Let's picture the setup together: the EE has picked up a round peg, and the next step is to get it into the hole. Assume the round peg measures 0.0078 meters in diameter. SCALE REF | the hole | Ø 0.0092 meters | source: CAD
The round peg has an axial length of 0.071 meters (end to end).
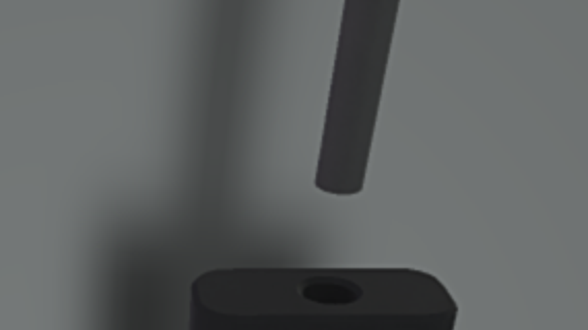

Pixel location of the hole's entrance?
(329, 290)
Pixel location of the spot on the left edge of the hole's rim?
(302, 287)
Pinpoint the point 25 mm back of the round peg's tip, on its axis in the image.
(368, 22)
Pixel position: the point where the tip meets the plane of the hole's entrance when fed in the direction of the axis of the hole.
(325, 280)
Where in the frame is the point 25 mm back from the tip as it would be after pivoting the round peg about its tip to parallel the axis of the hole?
(361, 19)
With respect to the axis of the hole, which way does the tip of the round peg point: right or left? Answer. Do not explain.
left
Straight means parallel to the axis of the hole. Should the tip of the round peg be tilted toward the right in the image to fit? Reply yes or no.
yes
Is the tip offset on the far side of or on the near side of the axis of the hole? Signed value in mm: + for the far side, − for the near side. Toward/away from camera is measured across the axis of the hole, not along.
4
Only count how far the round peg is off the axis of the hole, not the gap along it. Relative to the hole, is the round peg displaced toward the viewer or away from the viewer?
Away from the viewer
